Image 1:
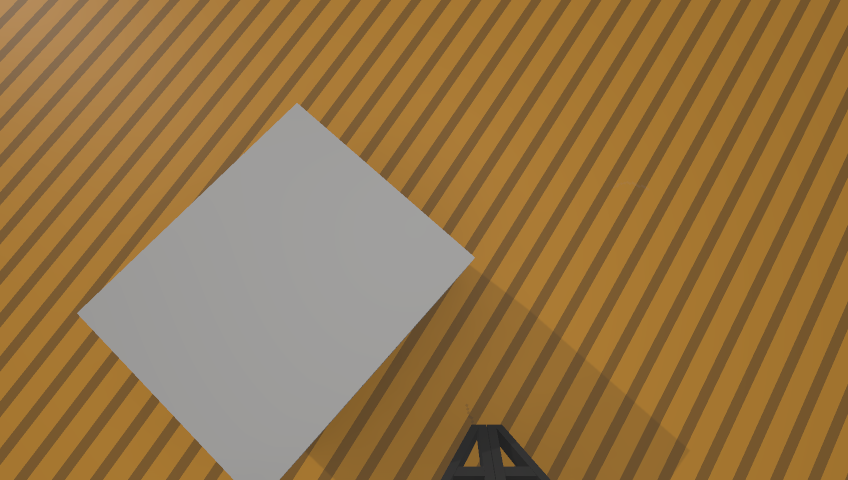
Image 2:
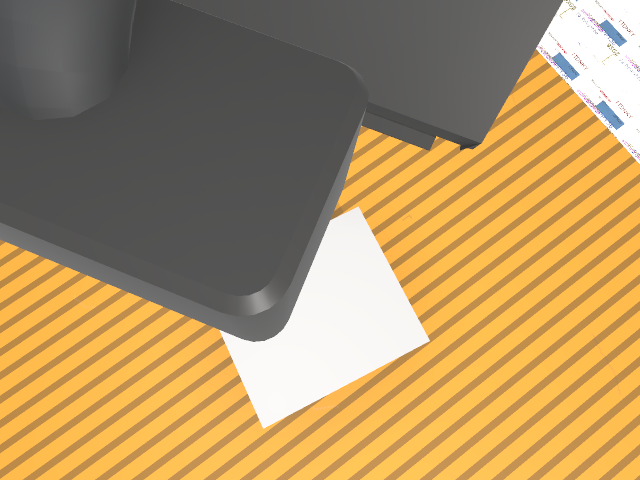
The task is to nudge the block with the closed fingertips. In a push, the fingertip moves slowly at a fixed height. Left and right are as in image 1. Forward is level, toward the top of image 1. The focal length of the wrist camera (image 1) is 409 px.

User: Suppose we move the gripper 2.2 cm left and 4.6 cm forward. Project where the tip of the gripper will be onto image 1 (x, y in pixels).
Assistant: (406, 259)

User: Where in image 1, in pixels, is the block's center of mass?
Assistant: (301, 290)

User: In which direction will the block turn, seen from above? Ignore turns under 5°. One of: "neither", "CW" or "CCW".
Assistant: CCW

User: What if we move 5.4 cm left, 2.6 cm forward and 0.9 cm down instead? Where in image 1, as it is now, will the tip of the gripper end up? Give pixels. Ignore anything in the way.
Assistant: (300, 328)

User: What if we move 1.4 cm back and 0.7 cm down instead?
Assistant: (483, 478)

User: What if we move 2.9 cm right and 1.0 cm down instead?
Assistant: (579, 421)

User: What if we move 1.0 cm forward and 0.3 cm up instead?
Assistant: (486, 391)

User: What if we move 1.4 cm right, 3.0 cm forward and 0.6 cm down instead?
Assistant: (528, 316)
